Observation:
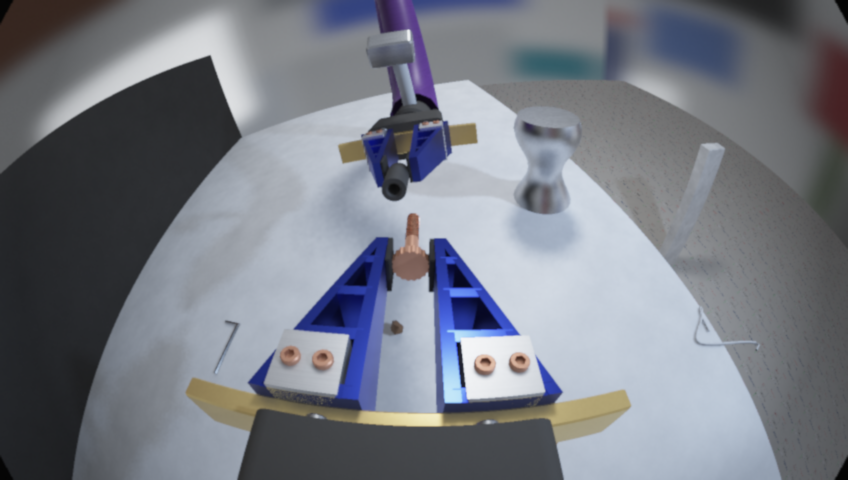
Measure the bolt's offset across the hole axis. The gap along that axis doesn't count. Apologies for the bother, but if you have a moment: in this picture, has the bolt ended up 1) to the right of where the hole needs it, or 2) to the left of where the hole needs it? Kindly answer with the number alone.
1
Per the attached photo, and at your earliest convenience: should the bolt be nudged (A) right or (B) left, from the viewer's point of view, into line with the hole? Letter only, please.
B
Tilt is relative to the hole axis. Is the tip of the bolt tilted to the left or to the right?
The tip is tilted to the left.
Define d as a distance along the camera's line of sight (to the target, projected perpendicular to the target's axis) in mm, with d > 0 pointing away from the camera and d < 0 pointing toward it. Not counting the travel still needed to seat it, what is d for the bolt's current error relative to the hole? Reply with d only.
4.8
